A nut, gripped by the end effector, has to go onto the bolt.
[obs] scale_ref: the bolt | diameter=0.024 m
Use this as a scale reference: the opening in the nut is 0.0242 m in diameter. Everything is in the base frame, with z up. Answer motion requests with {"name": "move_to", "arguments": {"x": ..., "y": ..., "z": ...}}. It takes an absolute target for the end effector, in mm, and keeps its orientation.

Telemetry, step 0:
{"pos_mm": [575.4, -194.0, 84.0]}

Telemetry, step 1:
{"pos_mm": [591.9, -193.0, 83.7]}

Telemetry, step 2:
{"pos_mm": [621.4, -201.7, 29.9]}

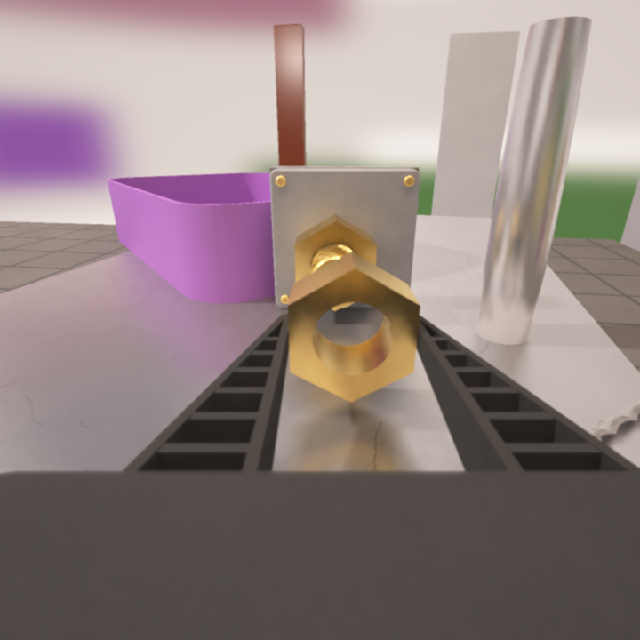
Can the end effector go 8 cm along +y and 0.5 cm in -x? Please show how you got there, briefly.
Now at [621.4, -201.7, 29.9]
Move by [-5.0, 80.0, 0.0]
x: 621.4 - 5.0 = 616.4
y: -201.7 + 80.0 = -121.7
z: 29.9 + 0.0 = 29.9
=> {"name": "move_to", "arguments": {"x": 616.4, "y": -121.7, "z": 29.9}}
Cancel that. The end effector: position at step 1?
[591.9, -193.0, 83.7]
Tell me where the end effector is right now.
[621.4, -201.7, 29.9]
